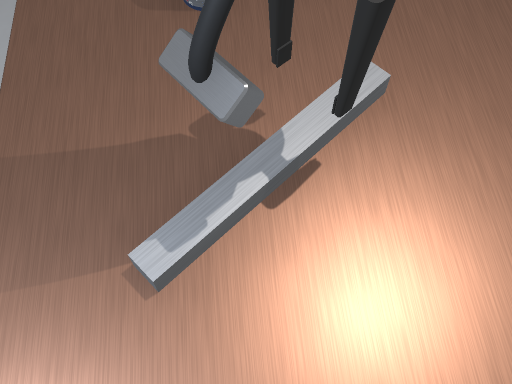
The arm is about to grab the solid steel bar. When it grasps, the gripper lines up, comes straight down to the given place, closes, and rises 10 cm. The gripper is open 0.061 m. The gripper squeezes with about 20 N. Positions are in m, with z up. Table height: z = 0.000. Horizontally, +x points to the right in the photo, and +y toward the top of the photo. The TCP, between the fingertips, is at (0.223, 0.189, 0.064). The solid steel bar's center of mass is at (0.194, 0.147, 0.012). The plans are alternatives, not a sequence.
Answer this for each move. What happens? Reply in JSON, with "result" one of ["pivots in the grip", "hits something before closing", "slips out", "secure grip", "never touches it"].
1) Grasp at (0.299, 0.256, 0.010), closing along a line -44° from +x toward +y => {"result": "never touches it"}
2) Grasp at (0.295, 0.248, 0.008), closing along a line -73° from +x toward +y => {"result": "slips out"}
